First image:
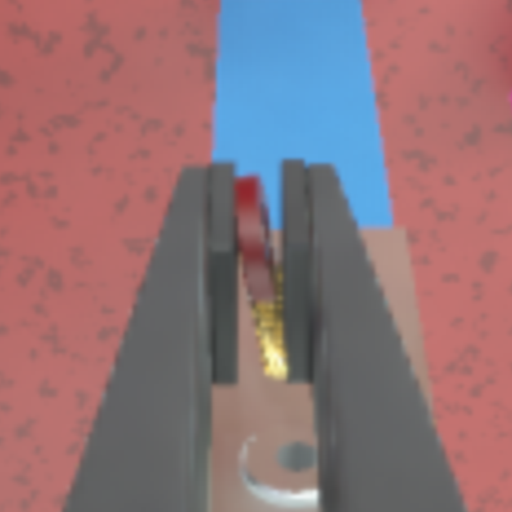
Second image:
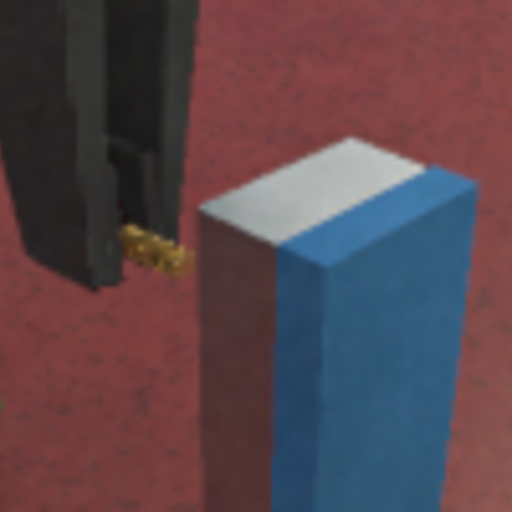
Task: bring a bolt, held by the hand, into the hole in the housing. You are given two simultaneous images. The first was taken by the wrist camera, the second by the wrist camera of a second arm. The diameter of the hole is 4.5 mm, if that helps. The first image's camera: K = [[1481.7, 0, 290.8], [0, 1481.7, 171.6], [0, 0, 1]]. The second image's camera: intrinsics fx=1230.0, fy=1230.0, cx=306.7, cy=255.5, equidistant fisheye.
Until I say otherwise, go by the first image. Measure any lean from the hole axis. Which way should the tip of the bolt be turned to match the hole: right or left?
Left

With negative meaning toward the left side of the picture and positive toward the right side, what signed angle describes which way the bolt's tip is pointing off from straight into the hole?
+8.7°

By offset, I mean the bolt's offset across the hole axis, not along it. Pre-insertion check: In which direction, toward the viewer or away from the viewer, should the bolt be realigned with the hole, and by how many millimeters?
Toward the viewer, 1.5 mm

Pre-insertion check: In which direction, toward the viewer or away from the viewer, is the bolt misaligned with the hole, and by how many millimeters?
Away from the viewer, 1.5 mm

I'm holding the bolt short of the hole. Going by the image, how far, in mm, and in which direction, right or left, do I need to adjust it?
1.4 mm, right

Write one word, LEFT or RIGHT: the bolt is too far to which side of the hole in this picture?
LEFT

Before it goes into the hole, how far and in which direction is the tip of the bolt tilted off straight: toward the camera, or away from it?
3.8° away from the camera

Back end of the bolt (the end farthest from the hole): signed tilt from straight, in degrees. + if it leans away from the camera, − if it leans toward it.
-3.8°
